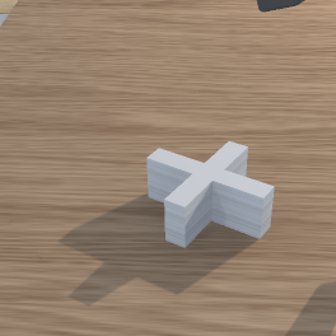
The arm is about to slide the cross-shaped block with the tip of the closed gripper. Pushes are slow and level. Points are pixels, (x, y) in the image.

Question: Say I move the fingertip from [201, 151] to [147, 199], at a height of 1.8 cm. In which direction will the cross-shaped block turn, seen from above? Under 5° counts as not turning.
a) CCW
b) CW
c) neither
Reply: a
